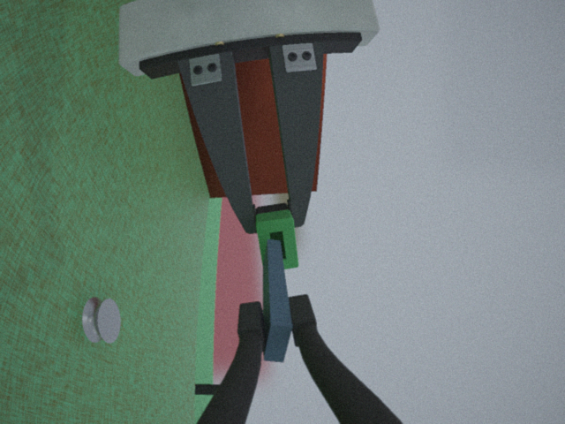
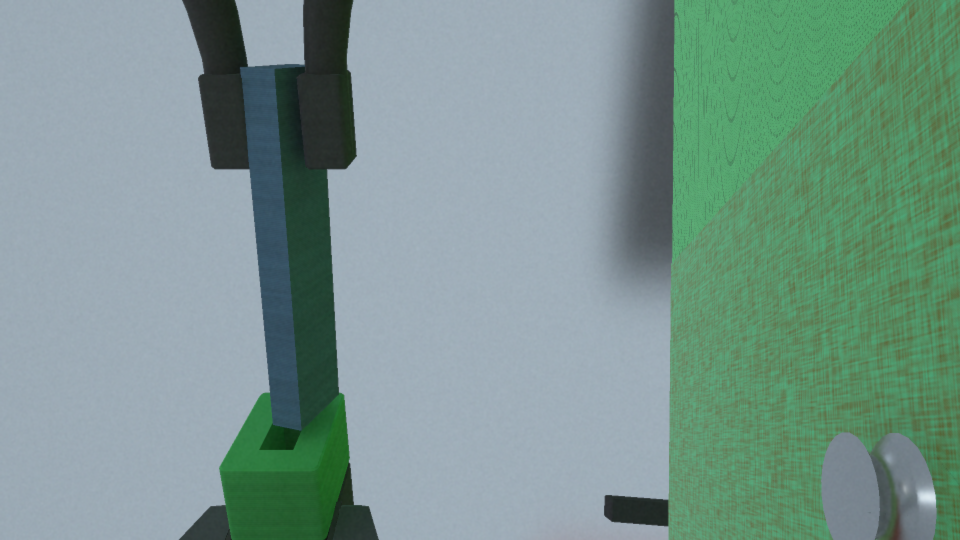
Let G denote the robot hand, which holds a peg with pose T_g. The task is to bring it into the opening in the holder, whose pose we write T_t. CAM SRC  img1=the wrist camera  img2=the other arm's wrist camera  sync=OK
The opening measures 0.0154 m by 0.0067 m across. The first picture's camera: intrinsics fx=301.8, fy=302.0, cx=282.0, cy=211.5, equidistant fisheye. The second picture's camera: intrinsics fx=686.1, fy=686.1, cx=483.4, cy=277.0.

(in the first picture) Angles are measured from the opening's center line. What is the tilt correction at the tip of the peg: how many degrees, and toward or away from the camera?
2° away from the camera
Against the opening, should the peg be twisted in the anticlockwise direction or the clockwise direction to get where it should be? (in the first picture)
anticlockwise
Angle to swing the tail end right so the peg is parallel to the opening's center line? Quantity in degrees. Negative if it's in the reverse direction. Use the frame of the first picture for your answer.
+1
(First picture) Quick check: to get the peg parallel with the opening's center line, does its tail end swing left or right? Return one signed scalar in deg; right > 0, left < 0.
+1
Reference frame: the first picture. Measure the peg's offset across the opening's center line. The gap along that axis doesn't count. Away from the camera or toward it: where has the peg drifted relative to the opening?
Away from it
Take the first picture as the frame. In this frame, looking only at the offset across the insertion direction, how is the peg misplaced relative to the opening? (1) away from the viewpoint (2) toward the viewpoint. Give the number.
1
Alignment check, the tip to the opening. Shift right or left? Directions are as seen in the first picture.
Right
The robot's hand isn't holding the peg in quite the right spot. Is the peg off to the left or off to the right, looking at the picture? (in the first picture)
It's off to the left.
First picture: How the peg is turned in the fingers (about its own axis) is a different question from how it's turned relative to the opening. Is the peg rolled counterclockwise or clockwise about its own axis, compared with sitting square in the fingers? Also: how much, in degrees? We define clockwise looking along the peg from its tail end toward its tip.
17 degrees clockwise
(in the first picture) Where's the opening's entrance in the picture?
(278,246)
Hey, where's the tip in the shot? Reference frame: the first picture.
(271,253)
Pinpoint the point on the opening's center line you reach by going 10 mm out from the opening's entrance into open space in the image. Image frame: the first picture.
(279,253)
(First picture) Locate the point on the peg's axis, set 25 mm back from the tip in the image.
(272,277)
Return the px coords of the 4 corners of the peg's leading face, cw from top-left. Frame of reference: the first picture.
(267,238), (280,240), (275,267), (262,266)
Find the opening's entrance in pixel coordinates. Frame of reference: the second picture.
(286,427)
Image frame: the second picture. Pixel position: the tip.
(307,408)
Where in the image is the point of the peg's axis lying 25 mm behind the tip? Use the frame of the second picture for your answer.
(299,296)
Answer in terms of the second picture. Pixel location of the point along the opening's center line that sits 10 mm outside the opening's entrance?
(281,384)
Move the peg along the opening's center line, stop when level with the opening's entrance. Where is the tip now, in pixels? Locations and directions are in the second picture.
(308,420)
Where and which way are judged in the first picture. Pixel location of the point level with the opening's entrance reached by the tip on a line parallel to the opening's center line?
(271,251)
